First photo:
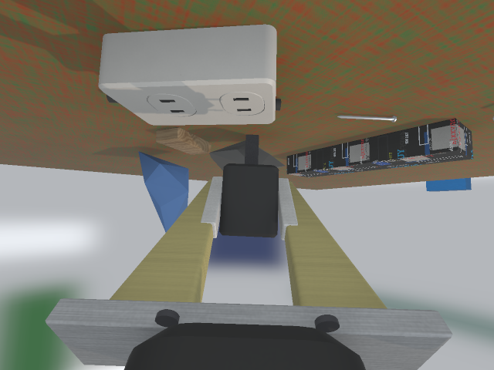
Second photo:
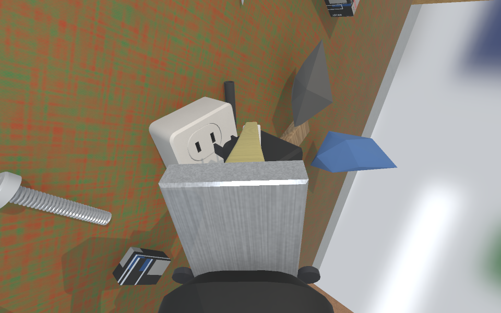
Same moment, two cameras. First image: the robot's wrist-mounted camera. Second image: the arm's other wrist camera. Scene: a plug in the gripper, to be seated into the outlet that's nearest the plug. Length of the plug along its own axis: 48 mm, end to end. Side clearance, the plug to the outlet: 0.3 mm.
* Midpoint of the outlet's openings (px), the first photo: (242, 104)
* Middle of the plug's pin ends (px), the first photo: (252, 140)
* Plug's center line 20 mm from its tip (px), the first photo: (250, 178)
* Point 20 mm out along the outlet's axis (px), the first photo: (241, 142)
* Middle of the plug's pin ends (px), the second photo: (223, 143)
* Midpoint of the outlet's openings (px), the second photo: (205, 142)
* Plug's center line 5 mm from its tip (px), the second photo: (228, 146)
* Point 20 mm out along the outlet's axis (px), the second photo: (226, 151)
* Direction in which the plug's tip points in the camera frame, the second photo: [-0.69, -0.39, 0.62]
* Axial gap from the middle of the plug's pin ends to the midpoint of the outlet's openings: 19 mm
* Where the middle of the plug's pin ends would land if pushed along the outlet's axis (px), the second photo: (203, 135)
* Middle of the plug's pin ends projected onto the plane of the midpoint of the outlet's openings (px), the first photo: (253, 104)

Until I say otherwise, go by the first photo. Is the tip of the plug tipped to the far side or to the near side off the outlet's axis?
Far side

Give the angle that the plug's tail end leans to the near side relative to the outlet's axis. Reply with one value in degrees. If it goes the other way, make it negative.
5

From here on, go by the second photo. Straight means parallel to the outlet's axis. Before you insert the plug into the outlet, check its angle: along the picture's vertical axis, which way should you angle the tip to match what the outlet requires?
Down

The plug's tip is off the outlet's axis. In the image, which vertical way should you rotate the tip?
Down

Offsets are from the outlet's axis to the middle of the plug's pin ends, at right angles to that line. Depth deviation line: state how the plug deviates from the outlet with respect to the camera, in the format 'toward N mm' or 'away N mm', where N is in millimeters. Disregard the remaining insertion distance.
toward 4 mm

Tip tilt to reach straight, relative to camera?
3° toward the camera.

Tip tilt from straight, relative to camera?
3° away from the camera.
